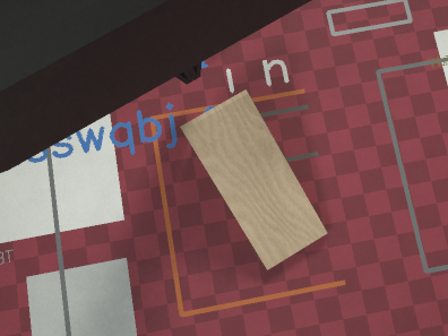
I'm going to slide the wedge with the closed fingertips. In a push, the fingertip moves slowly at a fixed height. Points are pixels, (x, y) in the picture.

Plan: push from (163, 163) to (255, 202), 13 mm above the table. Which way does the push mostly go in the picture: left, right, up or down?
right

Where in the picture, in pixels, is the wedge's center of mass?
(247, 168)

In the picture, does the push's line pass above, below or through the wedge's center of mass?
Below it

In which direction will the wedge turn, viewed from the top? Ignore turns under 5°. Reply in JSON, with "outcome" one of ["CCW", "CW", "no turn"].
{"outcome": "CCW"}
